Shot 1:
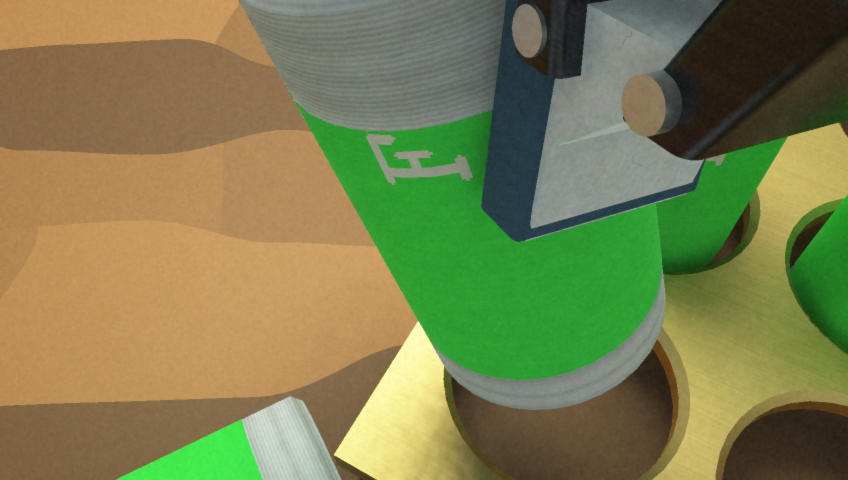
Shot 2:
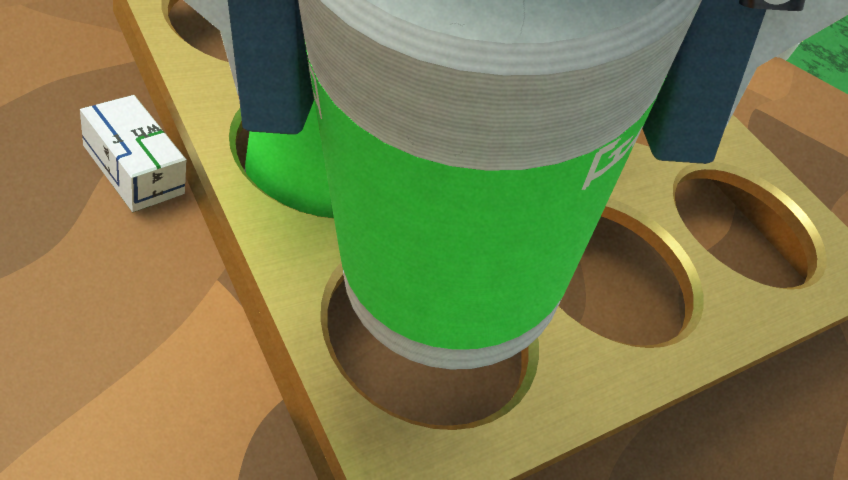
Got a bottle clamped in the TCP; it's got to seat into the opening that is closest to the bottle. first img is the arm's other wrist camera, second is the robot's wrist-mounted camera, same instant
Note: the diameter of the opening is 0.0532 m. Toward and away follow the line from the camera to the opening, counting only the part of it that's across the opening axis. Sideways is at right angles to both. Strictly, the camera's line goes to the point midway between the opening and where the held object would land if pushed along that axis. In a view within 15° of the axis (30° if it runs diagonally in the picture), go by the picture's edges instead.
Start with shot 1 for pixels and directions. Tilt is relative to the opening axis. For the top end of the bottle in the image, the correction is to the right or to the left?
right
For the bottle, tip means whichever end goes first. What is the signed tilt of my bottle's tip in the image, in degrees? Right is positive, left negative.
19°
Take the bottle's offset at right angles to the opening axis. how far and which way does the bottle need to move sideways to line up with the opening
8.8 mm right
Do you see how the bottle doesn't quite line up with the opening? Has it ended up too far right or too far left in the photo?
It's ended up too far left.
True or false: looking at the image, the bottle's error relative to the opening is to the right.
False
